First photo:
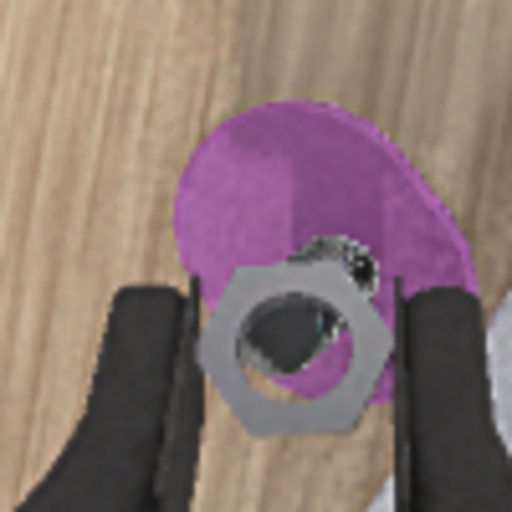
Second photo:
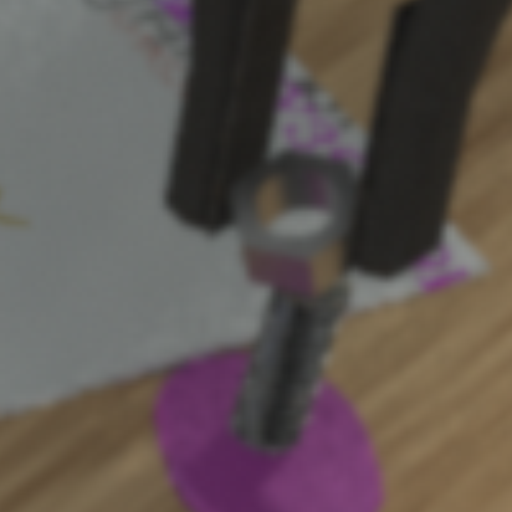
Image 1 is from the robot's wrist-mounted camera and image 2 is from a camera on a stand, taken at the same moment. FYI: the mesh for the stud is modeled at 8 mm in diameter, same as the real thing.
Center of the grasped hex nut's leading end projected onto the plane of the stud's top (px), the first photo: (307, 347)
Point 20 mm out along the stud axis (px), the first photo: (196, 398)
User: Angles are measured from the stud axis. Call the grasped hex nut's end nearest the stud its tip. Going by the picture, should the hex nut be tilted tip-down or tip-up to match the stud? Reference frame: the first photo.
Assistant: tip-up
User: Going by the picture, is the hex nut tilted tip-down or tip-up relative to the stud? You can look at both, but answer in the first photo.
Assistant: tip-down
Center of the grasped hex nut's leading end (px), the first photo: (297, 356)
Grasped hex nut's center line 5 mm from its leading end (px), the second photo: (298, 213)
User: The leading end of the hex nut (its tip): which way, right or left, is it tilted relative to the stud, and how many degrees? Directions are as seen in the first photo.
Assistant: Left, 11.2°
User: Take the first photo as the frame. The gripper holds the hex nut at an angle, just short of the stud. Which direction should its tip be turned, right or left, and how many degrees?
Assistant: Right, 11.2 degrees
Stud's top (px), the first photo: (273, 332)
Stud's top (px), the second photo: (314, 279)
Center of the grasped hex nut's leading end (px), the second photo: (303, 242)
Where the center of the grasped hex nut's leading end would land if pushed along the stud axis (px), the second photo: (296, 263)
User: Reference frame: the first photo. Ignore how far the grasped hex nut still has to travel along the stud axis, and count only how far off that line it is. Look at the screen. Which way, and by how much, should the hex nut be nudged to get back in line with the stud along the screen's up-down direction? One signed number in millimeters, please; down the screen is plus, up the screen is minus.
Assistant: -1 mm
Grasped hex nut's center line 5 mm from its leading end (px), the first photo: (295, 350)
